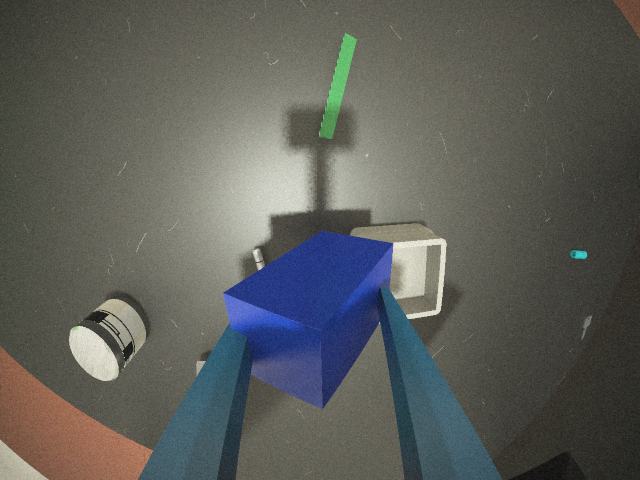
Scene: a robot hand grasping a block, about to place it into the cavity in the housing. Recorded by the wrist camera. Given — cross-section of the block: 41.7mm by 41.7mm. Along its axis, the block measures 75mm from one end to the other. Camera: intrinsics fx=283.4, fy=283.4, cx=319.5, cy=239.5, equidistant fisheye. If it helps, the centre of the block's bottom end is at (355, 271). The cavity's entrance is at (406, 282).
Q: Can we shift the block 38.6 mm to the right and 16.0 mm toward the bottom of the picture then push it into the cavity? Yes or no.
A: No. Swing the block's back end 33 degrees to the right and 7 degrees toward the top of the picture, pivoting on its tip. Turn it 4 degrees anticlockwise, as seen from its back end. Then make that move, and push it straight in.
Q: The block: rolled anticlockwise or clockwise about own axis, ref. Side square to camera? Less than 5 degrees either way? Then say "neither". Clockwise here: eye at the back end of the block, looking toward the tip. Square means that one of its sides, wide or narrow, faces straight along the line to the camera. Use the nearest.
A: anticlockwise
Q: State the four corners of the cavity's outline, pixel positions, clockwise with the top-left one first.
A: (370, 250), (441, 244), (436, 310), (370, 319)
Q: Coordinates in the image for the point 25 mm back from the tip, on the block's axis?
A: (335, 292)
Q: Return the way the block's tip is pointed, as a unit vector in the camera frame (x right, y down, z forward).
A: [0.50, -0.33, 0.80]
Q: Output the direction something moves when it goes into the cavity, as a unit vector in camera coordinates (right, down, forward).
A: [-0.06, -0.24, 0.97]
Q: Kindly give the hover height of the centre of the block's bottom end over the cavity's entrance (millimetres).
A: 16.5
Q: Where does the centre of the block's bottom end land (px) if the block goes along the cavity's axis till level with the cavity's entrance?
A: (350, 261)
